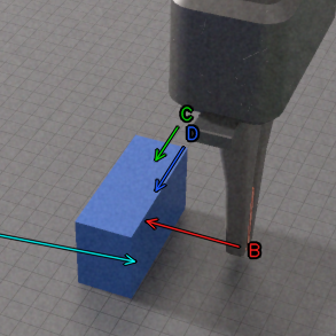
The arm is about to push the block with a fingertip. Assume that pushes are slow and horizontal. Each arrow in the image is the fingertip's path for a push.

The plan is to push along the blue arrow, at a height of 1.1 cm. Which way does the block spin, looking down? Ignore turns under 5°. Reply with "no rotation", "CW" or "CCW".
no rotation
